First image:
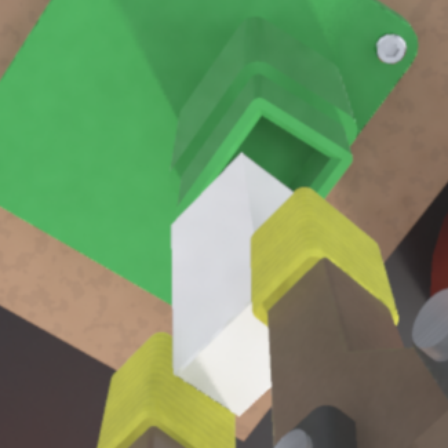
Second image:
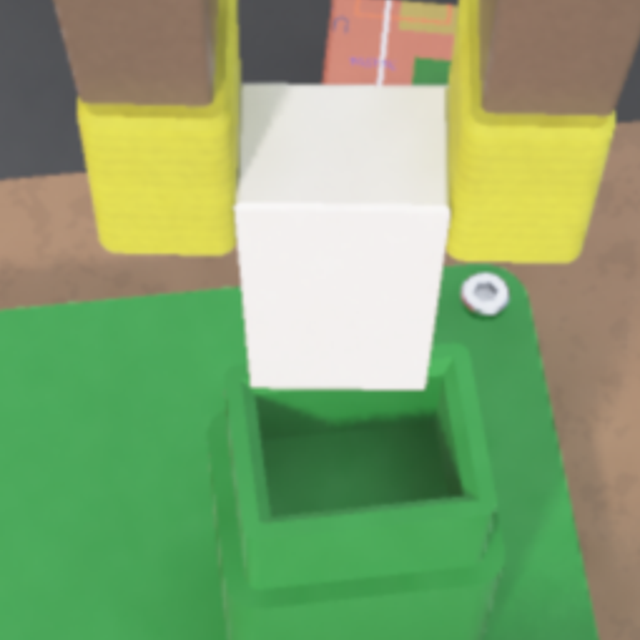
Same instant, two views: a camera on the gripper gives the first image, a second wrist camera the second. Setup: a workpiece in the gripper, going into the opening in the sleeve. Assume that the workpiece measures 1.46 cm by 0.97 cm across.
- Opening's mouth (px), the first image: (264, 184)

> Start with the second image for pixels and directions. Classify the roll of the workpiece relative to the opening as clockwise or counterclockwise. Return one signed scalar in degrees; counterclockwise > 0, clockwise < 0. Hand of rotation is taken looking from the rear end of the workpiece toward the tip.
-8
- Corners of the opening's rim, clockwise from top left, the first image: (261, 117), (331, 161), (266, 249), (197, 207)
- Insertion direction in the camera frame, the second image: [-0.03, 0.37, 0.93]

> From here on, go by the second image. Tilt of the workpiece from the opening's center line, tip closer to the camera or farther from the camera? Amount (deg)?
7° farther

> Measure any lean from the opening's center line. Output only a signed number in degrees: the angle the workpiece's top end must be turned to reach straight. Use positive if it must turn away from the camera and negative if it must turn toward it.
7
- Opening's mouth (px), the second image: (358, 438)
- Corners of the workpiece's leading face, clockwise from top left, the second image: (254, 284), (423, 286), (423, 390), (251, 388)
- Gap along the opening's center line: 10 mm
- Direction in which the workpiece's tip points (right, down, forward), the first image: [-0.08, -0.34, 0.94]
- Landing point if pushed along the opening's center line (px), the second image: (335, 395)
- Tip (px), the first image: (232, 207)
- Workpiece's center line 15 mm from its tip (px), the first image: (240, 272)

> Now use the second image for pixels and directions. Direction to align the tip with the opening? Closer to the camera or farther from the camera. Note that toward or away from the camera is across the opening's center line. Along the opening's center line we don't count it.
Closer
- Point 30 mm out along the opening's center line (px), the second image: (374, 239)
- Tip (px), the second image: (338, 337)

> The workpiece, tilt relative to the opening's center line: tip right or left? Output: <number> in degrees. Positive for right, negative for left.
1
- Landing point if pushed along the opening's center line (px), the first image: (232, 176)
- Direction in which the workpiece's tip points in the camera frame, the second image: [-0.01, 0.26, 0.97]
